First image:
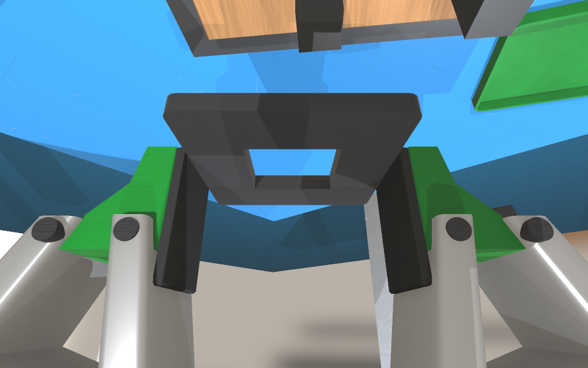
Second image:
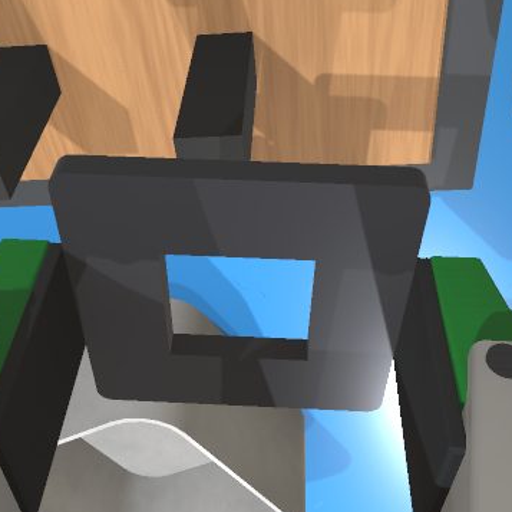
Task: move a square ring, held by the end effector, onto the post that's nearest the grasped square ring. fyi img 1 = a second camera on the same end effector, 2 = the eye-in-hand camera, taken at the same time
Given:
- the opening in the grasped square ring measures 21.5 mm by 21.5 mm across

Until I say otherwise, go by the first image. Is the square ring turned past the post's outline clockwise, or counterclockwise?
clockwise
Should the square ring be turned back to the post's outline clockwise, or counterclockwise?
counterclockwise
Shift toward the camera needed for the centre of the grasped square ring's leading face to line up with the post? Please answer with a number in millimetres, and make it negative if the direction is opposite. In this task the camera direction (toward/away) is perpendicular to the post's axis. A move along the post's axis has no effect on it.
+5.2
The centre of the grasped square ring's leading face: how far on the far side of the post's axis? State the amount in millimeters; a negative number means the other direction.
+5.2
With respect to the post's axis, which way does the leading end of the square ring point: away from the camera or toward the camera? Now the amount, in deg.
0°
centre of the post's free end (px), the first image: [319, 32]
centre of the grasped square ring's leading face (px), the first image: [292, 156]
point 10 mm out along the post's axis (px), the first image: [321, 57]
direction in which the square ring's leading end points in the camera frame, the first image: [0.00, -0.91, 0.41]
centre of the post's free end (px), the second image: [211, 165]
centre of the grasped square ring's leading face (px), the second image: [240, 289]
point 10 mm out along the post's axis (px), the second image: [206, 197]
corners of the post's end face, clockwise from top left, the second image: [172, 138], [241, 135], [247, 190], [183, 193]
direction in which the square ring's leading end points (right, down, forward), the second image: [0.05, -0.69, 0.73]
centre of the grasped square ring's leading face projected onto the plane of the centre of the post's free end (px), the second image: [252, 142]
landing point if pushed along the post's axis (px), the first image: [292, 48]
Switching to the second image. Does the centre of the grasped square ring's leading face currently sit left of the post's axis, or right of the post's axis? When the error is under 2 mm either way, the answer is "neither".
right
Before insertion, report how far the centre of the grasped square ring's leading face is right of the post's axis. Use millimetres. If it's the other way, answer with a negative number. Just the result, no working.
+7.3
